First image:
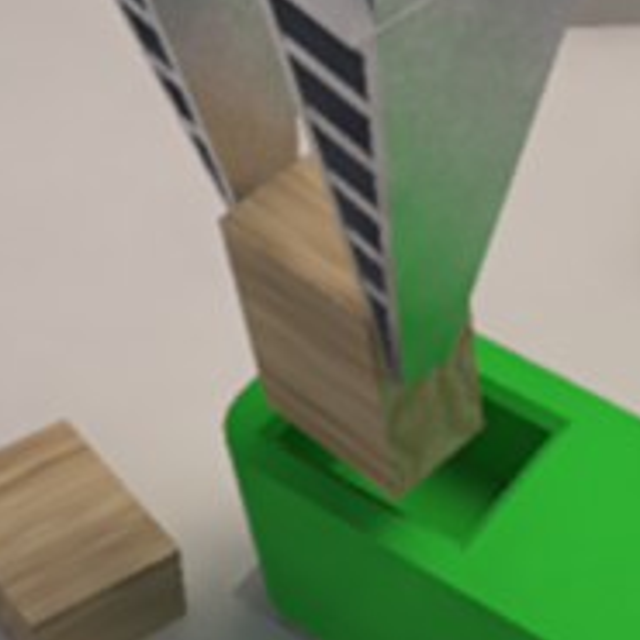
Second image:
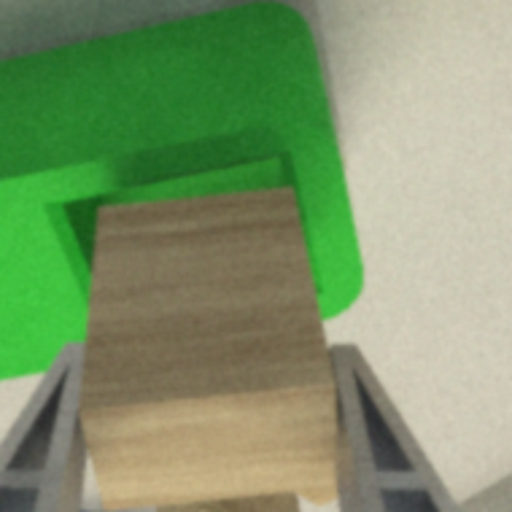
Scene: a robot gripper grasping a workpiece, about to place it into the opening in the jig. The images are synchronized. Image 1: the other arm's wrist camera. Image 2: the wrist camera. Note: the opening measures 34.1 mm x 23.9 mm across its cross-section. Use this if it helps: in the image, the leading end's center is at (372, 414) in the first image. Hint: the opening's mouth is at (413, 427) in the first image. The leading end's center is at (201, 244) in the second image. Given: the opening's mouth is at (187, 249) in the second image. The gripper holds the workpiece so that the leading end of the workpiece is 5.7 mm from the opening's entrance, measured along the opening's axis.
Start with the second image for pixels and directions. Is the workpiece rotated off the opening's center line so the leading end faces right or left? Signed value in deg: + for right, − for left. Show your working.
Leading end at (201, 244)
30 mm back along its center line: (211, 400)
If it were straight, that would be at (199, 400)
The difference has a component of 12.2 px right
At about 8.41 px/mm, that's 12.2 / 8.41 = 1.5 mm
Its rear end leans asin(1.5 / 30) = 3° that way, so its leading end points left
Final answer: -3
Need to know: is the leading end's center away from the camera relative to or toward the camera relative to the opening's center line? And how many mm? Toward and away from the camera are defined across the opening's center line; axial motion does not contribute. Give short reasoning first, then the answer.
The second image: leading end at (201, 244), opening at (187, 249)
The first image: leading end at (372, 414), opening at (413, 427)
Let g be the gap along the axis, d the offset away from the second image's camera, and s the offset to the right in the second image
s ≈ 2.1 mm
In the second image it looks -0.7 mm out along the axis: 0.62 g + 0.79 d - 0.01 s = -0.7
In the first image it looks -5.6 mm across the axis (right is positive): 0.84 d - 0.54 s = -5.6
Solving: g = 5.7 mm, d = -5.3 mm
Final answer: toward, 5.3 mm
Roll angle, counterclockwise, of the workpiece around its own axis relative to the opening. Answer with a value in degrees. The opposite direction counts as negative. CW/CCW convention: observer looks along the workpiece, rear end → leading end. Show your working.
Across its leading end, its midline runs from (108, 254) to (295, 235)
Matched to the opening, that would run from (112, 265) to (293, 224)
So it's rolled about 8° clockwise
Final answer: -8
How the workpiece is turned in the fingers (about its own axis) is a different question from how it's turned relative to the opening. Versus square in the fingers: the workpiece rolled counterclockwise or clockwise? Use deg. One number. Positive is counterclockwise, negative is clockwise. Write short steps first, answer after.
Across its leading end, its midline runs from (108, 254) to (295, 235)
Square in the fingers, that would run from (107, 247) to (295, 242)
So it's rolled about 6° counterclockwise
Final answer: 6
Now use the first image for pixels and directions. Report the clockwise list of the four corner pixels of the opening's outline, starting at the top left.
(370, 327), (554, 425), (459, 537), (274, 430)
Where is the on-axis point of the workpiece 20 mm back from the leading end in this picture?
(355, 321)
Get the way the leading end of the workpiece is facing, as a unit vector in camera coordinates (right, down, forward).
[0.11, 0.55, 0.82]
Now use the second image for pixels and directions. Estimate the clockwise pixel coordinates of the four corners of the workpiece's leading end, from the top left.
(99, 207), (292, 186), (297, 280), (117, 298)
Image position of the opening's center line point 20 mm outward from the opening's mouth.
(184, 339)
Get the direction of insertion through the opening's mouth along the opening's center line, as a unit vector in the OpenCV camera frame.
[0.00, -0.54, 0.84]
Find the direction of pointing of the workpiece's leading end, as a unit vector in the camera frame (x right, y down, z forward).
[-0.05, -0.54, 0.84]
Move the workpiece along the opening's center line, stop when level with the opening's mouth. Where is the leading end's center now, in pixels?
(202, 222)
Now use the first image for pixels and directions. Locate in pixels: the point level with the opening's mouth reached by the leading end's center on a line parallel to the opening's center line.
(376, 437)
